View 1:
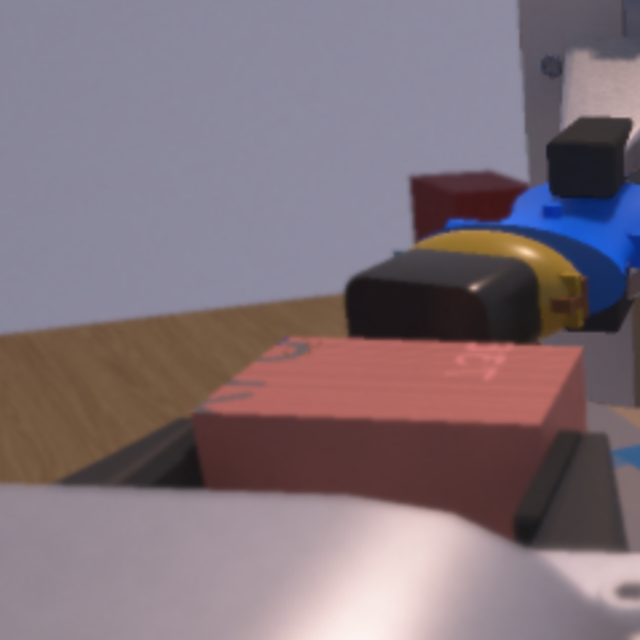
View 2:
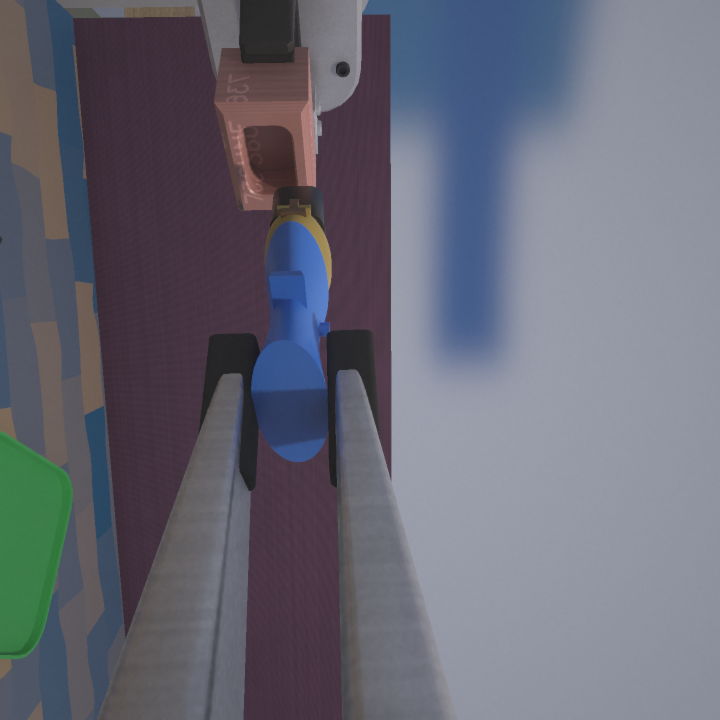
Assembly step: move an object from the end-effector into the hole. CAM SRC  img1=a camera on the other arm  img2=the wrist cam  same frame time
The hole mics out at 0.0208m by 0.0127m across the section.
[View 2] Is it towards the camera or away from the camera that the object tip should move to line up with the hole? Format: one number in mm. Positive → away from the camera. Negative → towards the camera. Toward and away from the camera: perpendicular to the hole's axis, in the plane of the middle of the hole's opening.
-6.6
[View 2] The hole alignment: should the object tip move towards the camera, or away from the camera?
Towards
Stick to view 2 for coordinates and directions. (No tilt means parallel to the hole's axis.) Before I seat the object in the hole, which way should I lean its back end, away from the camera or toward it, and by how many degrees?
Away from the camera, by 12 degrees.
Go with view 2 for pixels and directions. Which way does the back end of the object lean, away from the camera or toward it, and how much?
Toward the camera, 12 degrees.
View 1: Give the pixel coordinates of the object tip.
[417, 328]
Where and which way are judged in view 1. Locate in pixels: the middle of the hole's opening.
[455, 427]
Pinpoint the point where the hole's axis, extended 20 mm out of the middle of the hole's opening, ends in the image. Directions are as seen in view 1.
[497, 368]
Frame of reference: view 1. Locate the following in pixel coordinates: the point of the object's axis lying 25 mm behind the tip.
[507, 276]
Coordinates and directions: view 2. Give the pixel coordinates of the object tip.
[300, 221]
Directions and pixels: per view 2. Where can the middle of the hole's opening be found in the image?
[269, 163]
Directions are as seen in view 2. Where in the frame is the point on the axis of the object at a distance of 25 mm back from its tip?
[297, 281]
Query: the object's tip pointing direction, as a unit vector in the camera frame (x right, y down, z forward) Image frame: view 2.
[-0.05, -0.73, 0.68]
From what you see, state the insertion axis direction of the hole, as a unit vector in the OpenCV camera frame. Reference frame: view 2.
[-0.05, -0.86, 0.51]
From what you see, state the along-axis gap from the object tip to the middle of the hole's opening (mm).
12.8
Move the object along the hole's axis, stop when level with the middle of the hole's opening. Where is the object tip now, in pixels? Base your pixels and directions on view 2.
[301, 186]
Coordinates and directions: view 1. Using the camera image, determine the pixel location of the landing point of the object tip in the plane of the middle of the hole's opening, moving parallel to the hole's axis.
[382, 363]
